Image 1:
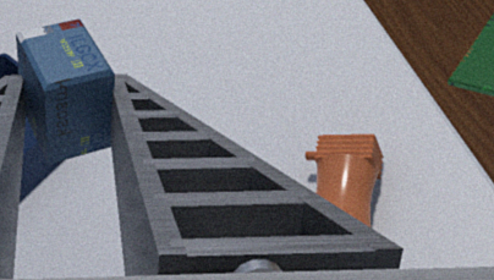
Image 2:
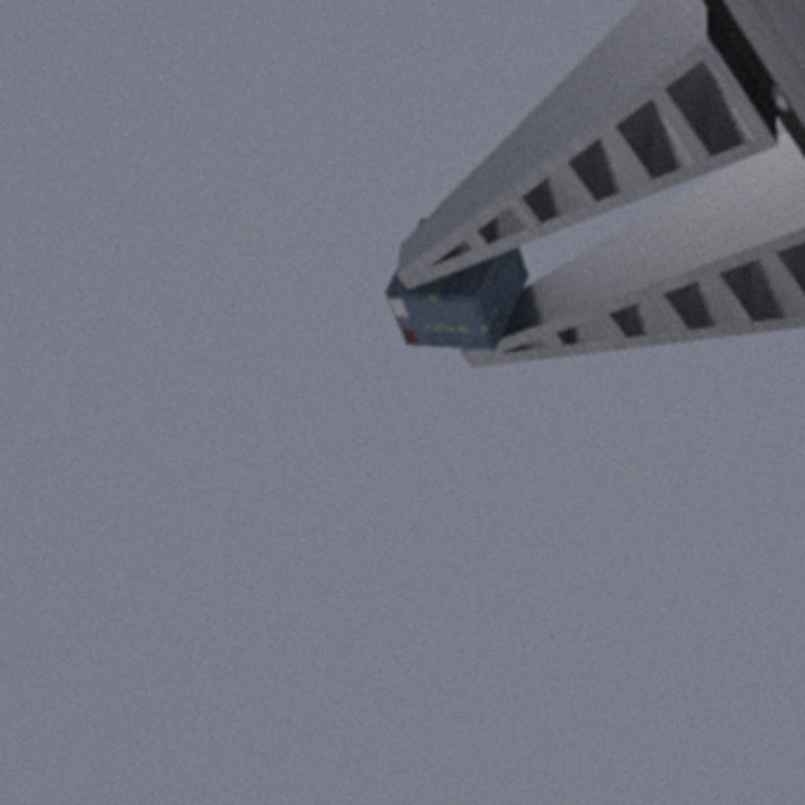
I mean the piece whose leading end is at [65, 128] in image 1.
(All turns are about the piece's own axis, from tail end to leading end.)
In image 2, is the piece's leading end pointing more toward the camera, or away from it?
Toward

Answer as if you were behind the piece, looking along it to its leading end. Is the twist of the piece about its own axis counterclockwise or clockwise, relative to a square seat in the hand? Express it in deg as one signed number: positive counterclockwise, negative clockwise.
19
